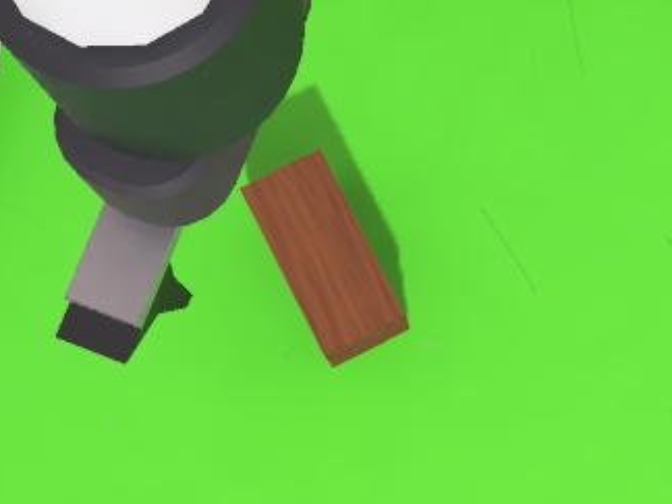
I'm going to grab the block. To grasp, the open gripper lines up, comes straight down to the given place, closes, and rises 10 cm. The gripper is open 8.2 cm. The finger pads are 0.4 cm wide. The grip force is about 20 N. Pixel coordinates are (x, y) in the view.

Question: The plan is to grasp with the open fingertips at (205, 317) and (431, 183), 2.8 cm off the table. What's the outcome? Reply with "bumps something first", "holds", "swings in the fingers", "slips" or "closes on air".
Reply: holds
